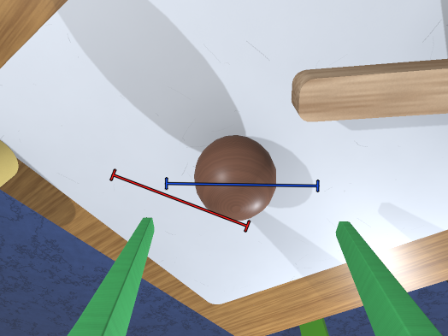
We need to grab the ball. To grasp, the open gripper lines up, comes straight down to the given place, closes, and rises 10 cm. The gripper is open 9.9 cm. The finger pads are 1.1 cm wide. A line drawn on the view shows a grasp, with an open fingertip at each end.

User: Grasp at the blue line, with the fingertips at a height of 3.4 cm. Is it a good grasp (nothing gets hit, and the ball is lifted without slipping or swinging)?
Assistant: Yes
